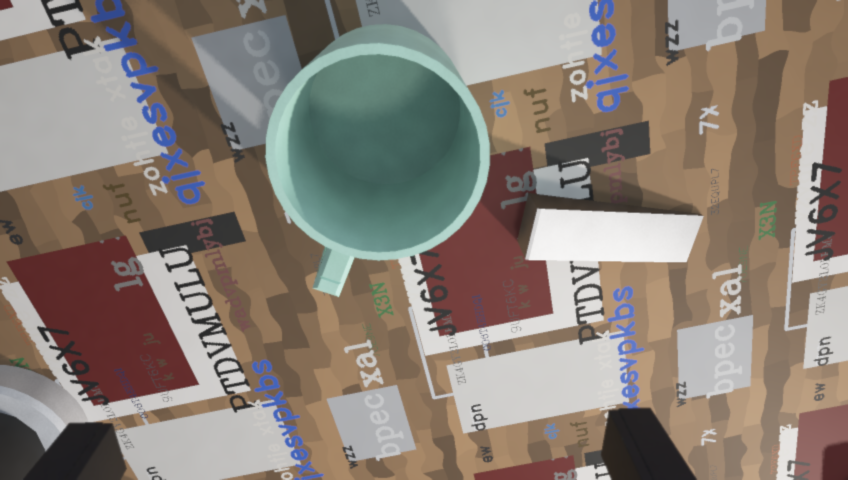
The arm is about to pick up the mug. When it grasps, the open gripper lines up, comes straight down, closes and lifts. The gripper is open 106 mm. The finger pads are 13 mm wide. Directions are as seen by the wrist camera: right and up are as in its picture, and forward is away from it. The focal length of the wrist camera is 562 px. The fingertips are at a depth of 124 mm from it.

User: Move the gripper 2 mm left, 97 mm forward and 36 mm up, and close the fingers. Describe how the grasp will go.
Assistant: The fingers miss it, and close on air.

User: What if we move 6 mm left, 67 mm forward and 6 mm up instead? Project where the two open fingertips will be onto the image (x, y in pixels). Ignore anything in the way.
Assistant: (209, 356) and (523, 348)

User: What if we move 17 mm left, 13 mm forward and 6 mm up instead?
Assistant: (77, 399) and (516, 388)

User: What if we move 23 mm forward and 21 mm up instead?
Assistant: (169, 332) and (575, 323)
